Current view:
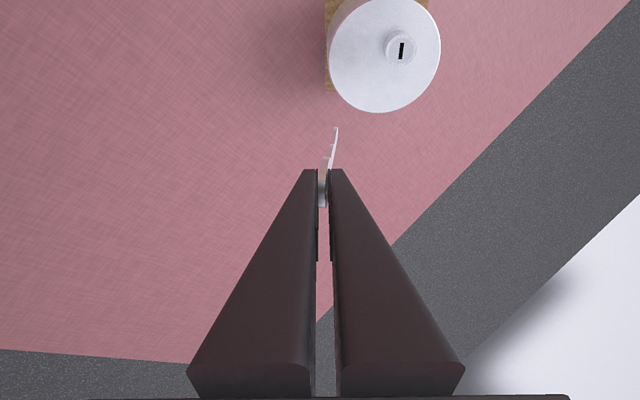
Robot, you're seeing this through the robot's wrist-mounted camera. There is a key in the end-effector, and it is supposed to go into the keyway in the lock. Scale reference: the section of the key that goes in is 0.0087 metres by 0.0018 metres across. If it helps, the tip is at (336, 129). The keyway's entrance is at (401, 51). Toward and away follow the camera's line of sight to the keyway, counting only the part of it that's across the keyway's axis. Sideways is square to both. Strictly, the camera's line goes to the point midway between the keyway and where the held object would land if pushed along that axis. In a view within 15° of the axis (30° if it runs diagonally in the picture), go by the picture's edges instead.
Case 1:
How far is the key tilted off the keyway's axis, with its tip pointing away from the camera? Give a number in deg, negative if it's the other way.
-3

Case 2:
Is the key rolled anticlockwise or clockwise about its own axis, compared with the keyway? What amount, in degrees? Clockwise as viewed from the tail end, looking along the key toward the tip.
0°

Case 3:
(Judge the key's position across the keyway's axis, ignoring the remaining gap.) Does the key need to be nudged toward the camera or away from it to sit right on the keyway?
Toward it

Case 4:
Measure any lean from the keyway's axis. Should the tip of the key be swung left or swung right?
It should be swung left.

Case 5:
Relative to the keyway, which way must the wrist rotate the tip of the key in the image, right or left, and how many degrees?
Left, 11 degrees

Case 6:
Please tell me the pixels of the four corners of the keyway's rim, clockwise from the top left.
(400, 42), (404, 42), (402, 59), (398, 59)

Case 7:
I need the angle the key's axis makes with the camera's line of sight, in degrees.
33°

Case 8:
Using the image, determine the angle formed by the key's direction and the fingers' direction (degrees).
11°

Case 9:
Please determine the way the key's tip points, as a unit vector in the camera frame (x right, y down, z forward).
[0.15, -0.70, 0.70]

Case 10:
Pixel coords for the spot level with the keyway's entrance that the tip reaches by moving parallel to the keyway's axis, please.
(332, 86)
